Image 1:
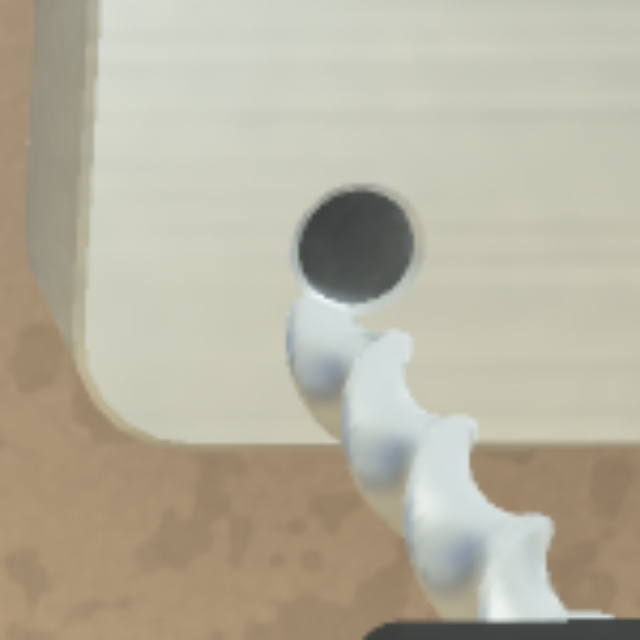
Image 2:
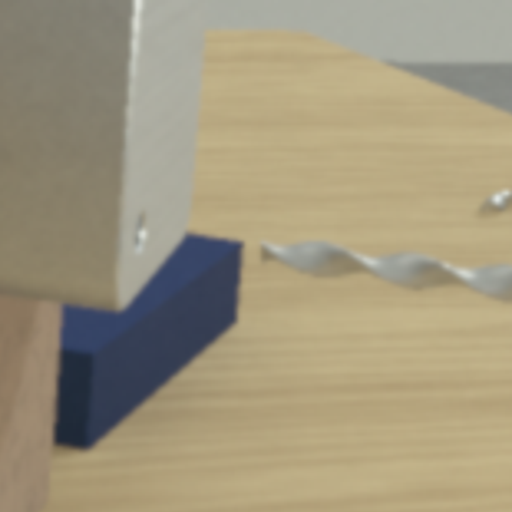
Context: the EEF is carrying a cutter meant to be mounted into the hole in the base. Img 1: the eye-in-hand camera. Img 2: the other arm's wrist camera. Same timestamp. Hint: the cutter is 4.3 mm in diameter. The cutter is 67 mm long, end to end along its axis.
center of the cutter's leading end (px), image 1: (335, 339)
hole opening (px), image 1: (358, 249)
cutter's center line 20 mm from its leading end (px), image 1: (448, 501)
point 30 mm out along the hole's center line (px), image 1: (525, 464)
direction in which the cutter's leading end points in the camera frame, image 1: [0.00, -0.41, 0.91]
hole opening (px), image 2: (140, 231)
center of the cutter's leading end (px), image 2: (262, 251)
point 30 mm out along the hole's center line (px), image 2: (387, 263)
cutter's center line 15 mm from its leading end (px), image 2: (389, 268)
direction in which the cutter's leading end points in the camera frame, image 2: [-0.96, -0.11, 0.25]
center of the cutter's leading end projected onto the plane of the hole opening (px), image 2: (134, 235)
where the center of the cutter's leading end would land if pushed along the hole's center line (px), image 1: (264, 239)

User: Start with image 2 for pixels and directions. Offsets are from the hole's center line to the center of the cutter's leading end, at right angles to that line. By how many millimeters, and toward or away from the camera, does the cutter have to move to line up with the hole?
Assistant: 3.7 mm away from the camera.

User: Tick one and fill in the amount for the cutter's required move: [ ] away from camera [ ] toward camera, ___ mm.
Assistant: Away from camera, 3.7 mm

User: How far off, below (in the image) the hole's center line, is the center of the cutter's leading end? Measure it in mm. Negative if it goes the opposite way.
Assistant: 0.5

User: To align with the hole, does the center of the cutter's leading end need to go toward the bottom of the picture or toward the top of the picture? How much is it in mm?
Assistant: 0.5 mm up
